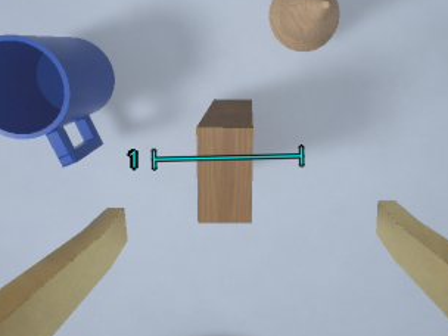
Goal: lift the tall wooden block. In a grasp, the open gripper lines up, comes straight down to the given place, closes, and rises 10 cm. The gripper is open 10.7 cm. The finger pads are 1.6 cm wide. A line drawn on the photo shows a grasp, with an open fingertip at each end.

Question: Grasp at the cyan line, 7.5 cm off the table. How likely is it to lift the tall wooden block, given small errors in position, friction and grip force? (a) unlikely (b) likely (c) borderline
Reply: b
